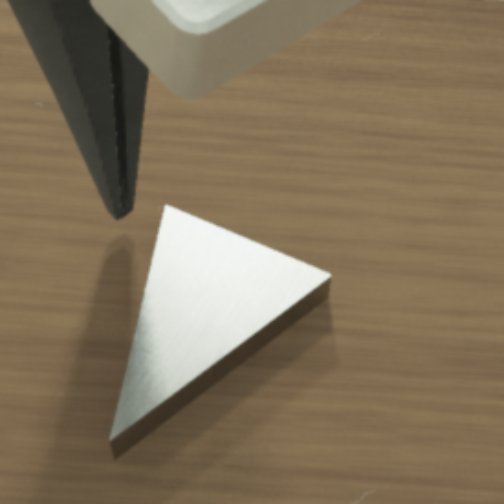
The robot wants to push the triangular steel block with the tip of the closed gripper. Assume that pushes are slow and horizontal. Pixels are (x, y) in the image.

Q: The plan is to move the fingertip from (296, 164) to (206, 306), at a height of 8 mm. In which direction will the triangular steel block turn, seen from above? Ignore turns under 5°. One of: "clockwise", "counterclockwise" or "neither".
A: neither

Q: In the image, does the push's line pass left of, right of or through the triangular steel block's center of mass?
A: Through it

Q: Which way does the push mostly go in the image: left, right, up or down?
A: down
